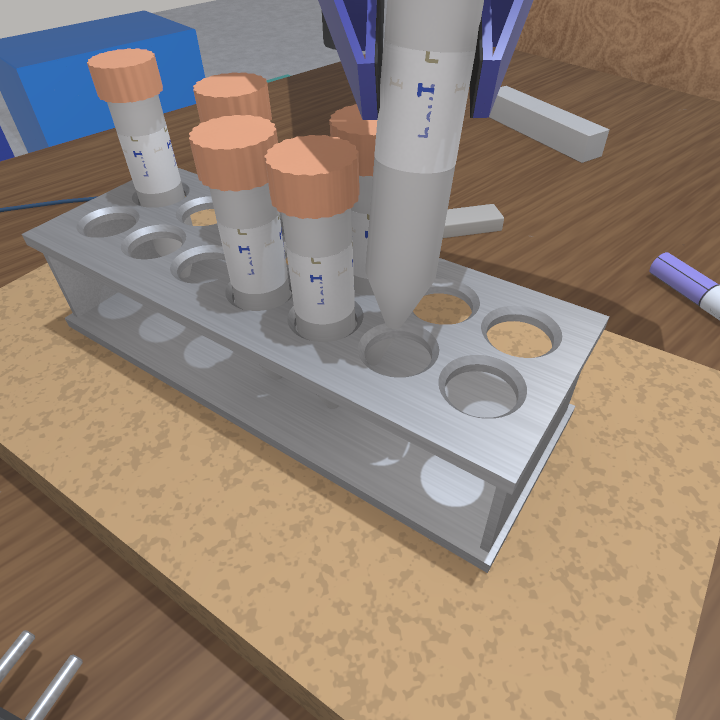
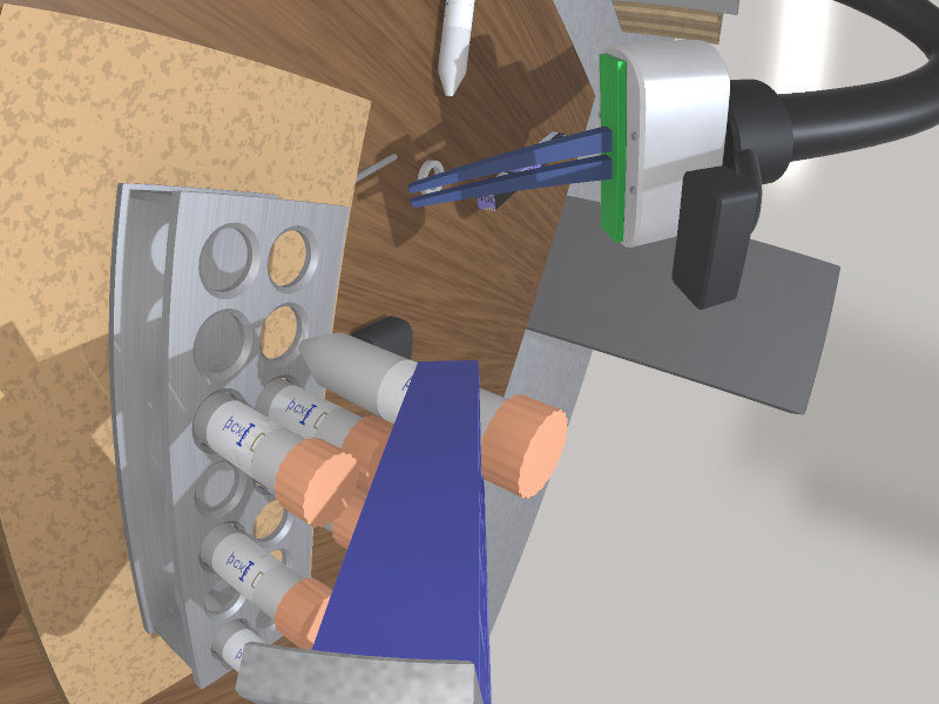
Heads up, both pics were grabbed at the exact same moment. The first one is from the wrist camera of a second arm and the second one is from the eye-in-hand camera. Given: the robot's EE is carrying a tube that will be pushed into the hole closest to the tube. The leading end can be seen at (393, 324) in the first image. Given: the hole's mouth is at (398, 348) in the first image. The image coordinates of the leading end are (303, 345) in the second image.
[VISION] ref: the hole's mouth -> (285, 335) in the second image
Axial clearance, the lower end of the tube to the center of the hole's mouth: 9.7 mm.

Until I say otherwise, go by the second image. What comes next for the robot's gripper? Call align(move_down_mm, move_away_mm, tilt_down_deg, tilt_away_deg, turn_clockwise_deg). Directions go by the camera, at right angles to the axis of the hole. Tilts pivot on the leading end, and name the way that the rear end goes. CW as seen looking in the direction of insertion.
align(-0.9, -1.3, -2, 7, 0)
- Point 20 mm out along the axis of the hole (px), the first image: (400, 296)
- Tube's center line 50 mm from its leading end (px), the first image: (415, 152)
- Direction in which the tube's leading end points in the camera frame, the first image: [-0.07, 0.78, 0.63]
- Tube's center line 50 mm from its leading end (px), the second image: (403, 392)
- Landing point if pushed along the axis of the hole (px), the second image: (286, 338)
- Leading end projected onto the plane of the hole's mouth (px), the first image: (393, 348)
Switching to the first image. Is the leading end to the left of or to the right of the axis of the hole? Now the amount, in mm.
Left, 1.6 mm
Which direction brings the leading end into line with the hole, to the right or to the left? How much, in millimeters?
Right, 1.6 mm
